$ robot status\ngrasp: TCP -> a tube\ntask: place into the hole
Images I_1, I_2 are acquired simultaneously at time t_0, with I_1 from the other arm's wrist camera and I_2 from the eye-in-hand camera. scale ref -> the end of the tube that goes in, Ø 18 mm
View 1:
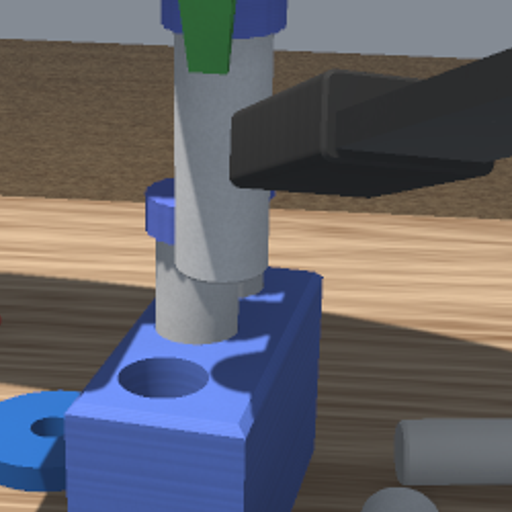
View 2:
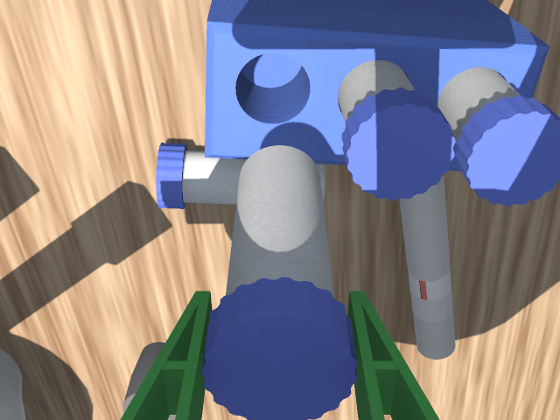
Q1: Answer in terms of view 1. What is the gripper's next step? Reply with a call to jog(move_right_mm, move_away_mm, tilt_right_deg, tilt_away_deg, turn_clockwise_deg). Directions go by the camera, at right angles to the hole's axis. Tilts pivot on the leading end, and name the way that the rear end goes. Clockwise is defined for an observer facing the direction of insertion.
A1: jog(-11.4, 1.4, 1, 2, 0)
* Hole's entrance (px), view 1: [163, 377]
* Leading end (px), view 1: [221, 267]
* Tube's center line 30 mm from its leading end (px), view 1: [223, 119]
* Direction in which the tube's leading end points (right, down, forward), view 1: [-0.02, 0.91, 0.42]
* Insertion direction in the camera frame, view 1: [-0.03, 0.92, 0.38]
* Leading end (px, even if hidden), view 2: [279, 179]
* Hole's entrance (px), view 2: [273, 89]
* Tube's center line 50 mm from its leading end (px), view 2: [279, 344]
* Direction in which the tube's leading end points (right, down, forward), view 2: [0.00, -0.54, 0.84]
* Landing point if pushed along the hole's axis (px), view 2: [276, 131]
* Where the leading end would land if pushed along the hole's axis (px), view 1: [219, 380]
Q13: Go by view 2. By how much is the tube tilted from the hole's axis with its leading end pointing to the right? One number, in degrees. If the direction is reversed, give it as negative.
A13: 2.2
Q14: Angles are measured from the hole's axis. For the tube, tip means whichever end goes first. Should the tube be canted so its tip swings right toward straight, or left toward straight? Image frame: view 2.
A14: Left
